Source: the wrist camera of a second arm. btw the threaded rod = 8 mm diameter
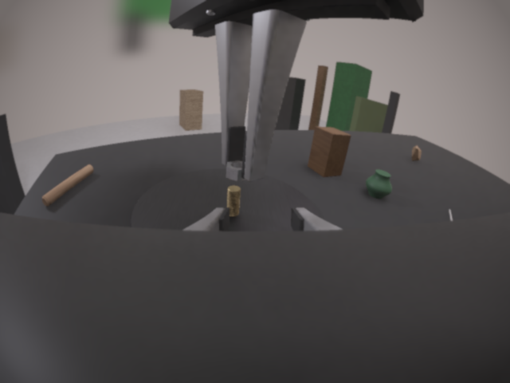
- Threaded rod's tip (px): [234, 188]
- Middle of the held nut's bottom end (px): [237, 175]
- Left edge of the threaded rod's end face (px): [227, 188]
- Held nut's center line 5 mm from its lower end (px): [237, 168]
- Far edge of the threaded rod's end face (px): [234, 185]
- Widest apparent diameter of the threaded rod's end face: 13 px
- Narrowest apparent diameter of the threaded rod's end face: 6 px
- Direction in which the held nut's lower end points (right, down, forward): [-0.10, 0.88, 0.47]
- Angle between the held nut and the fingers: 0 deg
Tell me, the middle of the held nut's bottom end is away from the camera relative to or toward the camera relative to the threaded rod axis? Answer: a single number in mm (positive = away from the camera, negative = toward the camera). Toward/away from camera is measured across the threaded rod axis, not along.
-0.1
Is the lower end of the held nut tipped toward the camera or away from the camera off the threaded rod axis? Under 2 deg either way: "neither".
neither
